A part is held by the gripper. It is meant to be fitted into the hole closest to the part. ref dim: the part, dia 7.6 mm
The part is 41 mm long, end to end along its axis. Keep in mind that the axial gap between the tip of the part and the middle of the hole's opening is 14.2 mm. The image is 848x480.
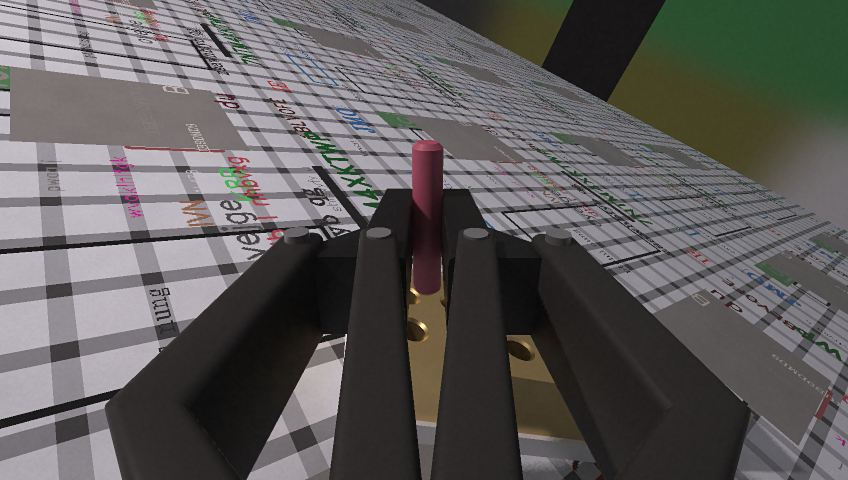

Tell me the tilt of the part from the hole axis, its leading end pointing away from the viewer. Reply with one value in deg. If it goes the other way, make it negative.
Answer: 4
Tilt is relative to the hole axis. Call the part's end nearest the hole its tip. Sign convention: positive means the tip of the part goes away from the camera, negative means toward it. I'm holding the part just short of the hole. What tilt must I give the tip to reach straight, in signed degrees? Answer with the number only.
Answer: -4
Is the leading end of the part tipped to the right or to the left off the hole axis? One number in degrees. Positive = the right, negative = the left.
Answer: 18
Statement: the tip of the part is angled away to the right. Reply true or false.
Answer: true
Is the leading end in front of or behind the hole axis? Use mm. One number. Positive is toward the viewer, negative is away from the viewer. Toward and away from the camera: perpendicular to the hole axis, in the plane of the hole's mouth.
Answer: 0.8
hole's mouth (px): (411, 328)
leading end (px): (427, 290)
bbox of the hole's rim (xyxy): [396, 318, 426, 339]
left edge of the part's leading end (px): (418, 289)
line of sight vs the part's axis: 58°
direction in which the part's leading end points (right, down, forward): [0.00, 0.91, 0.42]
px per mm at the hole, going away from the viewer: 2.0
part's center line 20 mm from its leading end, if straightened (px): (451, 228)
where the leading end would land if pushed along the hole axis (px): (411, 330)
